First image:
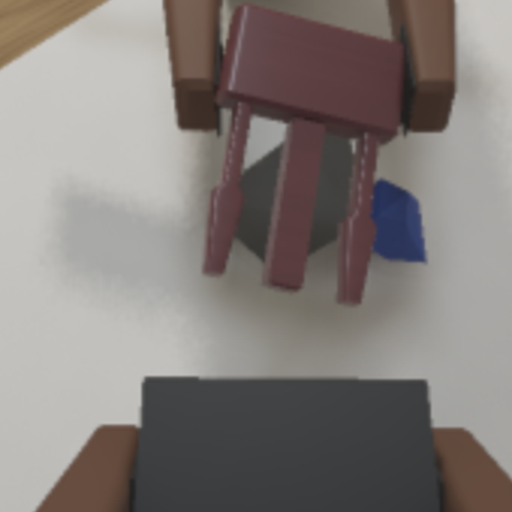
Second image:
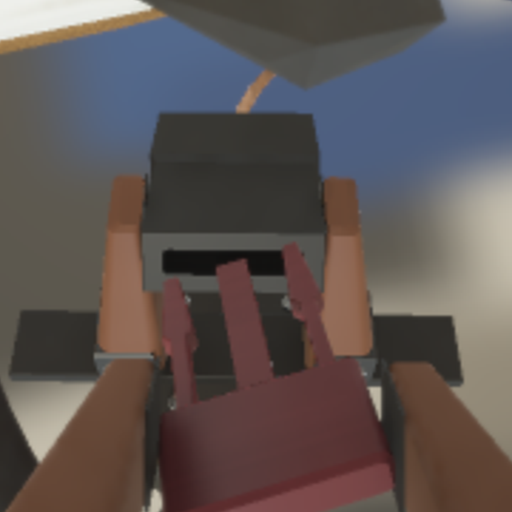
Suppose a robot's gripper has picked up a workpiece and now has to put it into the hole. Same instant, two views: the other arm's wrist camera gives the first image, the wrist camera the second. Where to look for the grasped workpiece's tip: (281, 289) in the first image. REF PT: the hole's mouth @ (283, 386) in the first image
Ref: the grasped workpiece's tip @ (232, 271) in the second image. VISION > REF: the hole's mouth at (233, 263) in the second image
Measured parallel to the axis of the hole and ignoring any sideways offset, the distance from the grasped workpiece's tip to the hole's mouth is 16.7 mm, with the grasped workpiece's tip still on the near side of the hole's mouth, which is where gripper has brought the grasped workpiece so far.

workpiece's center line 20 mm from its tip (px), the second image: (250, 351)
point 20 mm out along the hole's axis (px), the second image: (231, 325)

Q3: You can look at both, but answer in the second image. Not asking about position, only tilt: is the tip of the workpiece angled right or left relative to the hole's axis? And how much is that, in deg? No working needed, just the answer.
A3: 9.4 deg left

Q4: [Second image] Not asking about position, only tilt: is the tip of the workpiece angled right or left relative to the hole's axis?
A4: left
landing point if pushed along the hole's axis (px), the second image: (234, 223)

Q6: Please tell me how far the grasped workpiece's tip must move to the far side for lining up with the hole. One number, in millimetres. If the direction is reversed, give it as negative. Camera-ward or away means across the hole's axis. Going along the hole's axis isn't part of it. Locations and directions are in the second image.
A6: 9.6

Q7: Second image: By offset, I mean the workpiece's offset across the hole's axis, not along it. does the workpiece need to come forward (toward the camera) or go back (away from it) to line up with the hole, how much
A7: back, 9.6 mm

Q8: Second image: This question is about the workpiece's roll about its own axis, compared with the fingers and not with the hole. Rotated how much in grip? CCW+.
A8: +13.5°

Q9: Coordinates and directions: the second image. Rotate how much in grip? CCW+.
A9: -13.5°
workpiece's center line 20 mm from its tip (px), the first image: (298, 173)

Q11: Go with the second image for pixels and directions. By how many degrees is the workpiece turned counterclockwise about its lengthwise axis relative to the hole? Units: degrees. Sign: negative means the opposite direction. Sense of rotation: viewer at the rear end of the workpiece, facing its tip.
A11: 14.0

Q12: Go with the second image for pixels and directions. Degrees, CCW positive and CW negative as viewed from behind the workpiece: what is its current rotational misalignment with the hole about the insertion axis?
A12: 14.0°
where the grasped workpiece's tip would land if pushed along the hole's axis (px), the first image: (282, 397)
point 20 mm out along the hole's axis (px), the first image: (281, 252)
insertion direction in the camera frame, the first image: [-0.01, 0.86, -0.52]

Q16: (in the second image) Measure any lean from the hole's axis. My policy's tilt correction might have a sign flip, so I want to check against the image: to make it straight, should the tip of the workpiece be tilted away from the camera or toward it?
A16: The tip should be tilted away from the camera.

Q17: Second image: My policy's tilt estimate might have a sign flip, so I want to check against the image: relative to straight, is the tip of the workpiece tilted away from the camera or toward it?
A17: The tip is tilted toward the camera.
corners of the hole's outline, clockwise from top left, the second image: (161, 249), (304, 251), (304, 276), (162, 274)

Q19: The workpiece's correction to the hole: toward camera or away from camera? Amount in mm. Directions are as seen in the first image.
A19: Toward camera, 9.6 mm.

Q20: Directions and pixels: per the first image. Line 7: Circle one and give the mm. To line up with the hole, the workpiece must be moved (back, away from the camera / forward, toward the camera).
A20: Forward, toward the camera, 9.6 mm
